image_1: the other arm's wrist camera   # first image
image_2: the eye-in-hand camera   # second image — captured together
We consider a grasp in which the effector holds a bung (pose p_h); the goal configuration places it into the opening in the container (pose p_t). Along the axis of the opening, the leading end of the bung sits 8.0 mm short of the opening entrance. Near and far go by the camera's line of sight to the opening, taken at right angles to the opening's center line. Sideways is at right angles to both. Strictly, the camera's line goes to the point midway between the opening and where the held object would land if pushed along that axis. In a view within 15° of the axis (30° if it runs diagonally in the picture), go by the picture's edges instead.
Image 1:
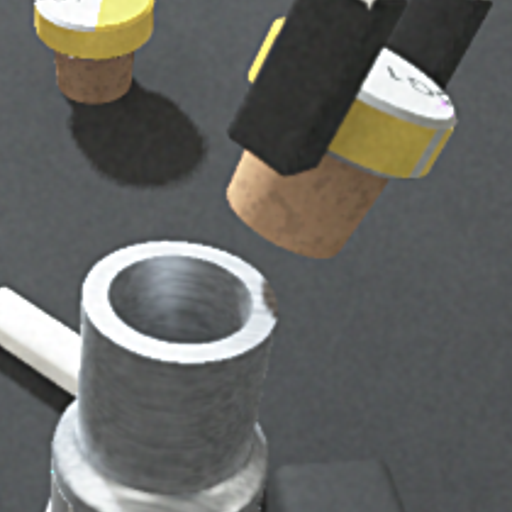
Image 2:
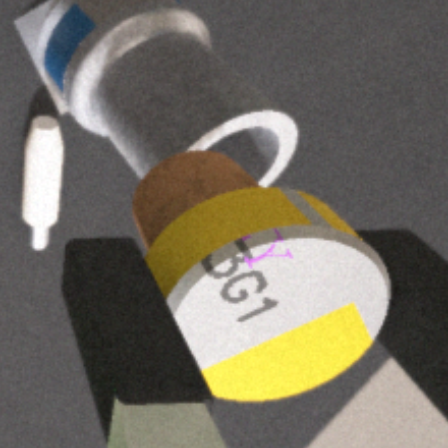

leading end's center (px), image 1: [284, 218]
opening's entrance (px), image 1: [180, 297]
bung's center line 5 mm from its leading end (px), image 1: [301, 189]
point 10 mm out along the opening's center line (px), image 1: [188, 236]
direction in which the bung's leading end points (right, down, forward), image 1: [-0.39, 0.81, 0.44]
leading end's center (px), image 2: [189, 199]
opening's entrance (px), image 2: [229, 170]
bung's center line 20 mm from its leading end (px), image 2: [255, 294]
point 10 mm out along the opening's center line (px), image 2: [269, 212]
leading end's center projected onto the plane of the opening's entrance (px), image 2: [160, 163]
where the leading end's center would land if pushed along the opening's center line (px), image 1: [276, 265]
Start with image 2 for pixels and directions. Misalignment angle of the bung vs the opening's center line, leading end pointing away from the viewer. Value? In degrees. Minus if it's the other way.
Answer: 19.4
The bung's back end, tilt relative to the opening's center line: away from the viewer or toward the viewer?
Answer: toward
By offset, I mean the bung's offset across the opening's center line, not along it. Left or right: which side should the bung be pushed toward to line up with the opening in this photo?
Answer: right
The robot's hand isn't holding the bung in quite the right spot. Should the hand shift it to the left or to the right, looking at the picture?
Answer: It should shift it to the right.
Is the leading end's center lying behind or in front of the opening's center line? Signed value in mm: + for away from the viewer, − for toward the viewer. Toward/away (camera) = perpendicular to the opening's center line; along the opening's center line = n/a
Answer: -14.4
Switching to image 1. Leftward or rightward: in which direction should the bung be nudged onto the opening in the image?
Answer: Leftward
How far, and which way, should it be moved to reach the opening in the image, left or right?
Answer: 12.4 mm left
